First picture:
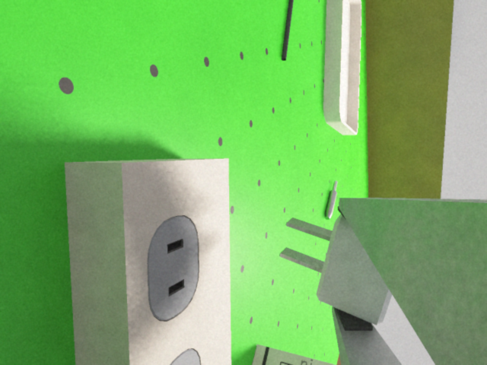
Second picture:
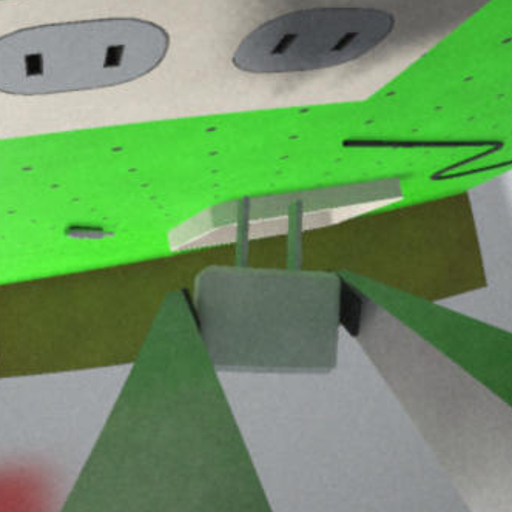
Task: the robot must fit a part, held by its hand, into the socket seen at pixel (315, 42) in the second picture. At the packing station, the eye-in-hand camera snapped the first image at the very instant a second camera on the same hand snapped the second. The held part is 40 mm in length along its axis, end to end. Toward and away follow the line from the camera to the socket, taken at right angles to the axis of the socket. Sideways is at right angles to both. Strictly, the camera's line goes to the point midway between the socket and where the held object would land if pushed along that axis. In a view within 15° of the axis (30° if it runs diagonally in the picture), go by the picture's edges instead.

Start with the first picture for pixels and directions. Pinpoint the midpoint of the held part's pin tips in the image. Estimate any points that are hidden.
(285, 236)
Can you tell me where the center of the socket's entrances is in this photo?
(176, 266)
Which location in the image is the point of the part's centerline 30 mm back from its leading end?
(366, 266)
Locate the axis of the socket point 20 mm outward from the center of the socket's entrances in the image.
(235, 277)
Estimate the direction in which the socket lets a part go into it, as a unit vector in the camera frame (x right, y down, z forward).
[-0.90, -0.03, 0.44]
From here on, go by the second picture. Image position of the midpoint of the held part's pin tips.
(269, 199)
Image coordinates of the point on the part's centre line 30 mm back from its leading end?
(264, 328)
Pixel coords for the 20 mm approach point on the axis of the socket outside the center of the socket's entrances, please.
(346, 149)
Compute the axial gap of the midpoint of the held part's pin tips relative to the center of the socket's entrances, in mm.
19.9 mm
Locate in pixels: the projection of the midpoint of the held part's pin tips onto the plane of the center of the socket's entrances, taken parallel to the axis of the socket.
(251, 120)
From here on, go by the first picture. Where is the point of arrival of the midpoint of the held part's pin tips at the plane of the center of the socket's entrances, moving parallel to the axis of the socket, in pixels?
(238, 231)
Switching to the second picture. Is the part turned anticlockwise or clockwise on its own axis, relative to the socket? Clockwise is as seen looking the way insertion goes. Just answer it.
Anticlockwise
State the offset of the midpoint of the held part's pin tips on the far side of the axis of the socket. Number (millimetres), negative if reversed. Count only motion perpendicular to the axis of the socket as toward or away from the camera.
36.5
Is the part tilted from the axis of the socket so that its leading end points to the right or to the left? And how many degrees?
Right, 12°
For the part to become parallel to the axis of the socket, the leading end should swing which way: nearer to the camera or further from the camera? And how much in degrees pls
Nearer, 7°
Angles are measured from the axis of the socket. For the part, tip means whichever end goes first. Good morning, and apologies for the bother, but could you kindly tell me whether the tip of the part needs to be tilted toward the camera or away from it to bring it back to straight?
Toward
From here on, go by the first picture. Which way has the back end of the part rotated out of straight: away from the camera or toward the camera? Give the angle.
Away from the camera, 4°
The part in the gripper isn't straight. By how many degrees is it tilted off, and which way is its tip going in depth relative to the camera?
4°, tip toward the camera
